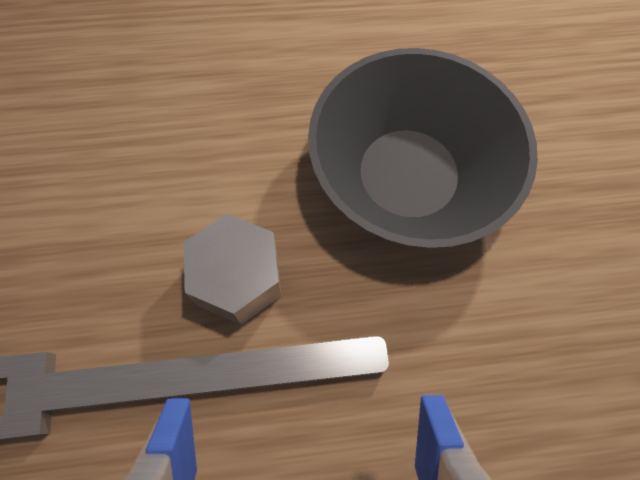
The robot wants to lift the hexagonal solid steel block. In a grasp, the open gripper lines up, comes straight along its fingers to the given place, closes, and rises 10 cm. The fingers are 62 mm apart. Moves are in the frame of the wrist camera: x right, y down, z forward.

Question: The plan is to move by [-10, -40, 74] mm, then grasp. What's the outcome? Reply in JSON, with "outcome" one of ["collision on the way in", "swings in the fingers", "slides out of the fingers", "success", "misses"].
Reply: {"outcome": "collision on the way in"}
